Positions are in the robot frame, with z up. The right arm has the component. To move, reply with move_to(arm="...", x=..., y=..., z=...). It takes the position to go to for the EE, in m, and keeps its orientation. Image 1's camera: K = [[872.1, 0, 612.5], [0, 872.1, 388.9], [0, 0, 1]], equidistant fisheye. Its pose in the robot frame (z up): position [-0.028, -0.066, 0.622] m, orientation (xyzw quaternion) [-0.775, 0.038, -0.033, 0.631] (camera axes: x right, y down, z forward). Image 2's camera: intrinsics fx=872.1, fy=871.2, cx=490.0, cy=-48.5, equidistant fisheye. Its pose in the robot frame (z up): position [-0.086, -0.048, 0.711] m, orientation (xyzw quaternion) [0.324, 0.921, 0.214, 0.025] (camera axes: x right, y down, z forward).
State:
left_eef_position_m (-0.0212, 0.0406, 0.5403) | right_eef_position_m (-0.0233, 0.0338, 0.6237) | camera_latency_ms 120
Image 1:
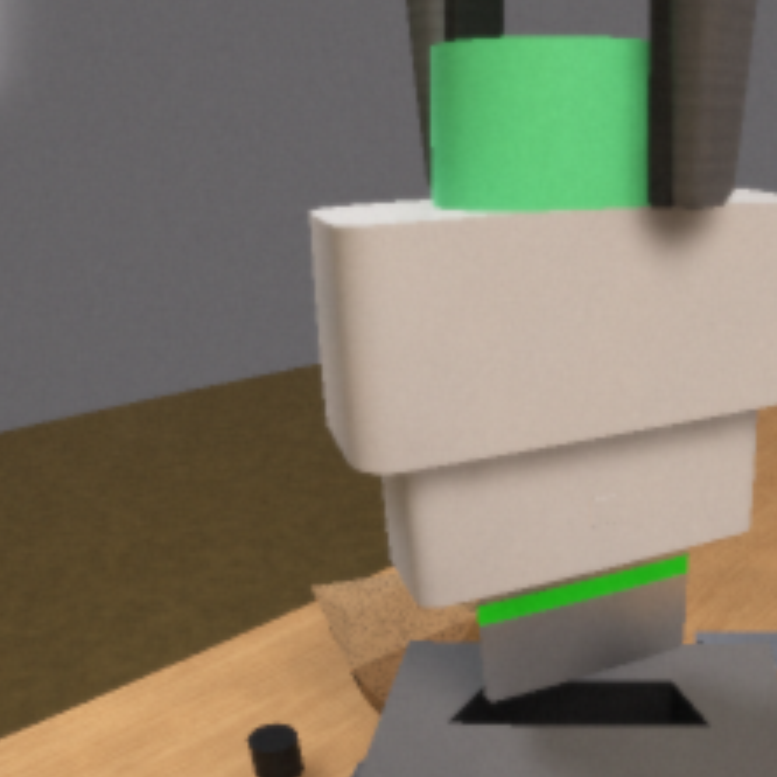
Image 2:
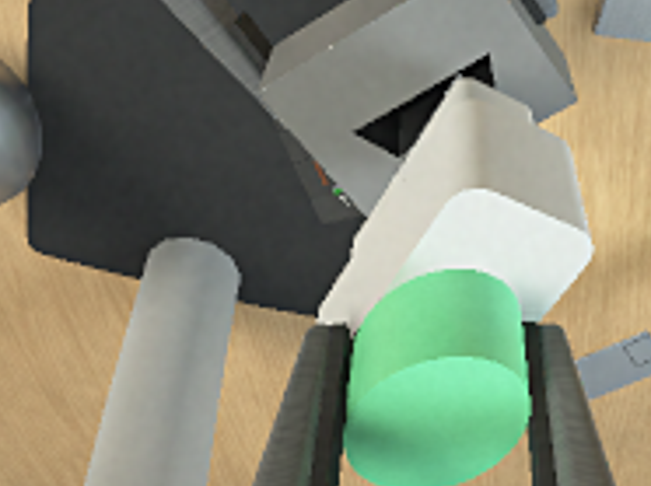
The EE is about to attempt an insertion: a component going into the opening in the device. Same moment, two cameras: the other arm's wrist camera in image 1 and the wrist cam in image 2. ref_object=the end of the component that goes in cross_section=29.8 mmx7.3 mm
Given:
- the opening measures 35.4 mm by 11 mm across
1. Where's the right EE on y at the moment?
0.0338 m
